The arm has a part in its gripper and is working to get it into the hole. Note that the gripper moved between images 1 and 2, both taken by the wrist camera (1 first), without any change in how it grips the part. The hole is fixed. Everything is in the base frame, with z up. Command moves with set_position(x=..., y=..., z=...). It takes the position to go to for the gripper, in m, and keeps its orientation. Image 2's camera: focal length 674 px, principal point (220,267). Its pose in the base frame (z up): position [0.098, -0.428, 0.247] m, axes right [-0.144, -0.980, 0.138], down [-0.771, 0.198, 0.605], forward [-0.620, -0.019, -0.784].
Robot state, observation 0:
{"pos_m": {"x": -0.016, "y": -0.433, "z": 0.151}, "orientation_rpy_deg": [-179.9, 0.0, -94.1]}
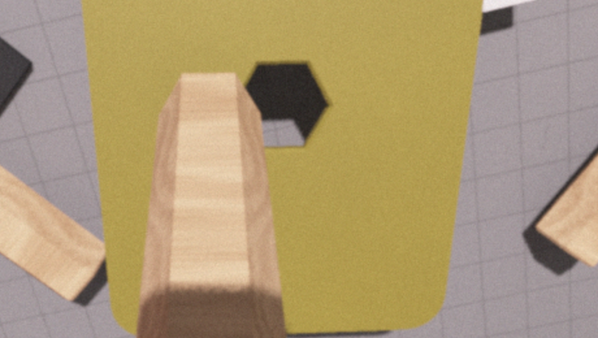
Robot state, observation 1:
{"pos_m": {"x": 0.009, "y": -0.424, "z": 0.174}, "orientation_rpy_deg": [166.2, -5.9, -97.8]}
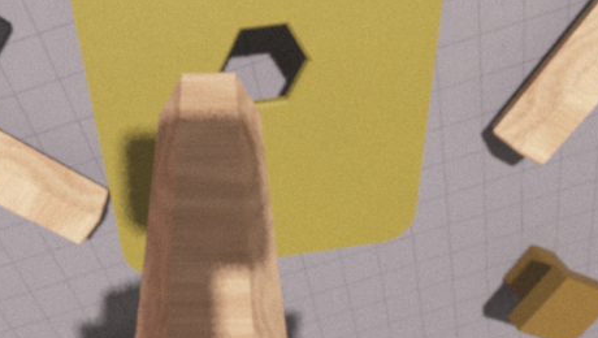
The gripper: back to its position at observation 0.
set_position(x=-0.016, y=-0.433, z=0.151)
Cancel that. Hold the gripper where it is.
set_position(x=0.009, y=-0.424, z=0.174)
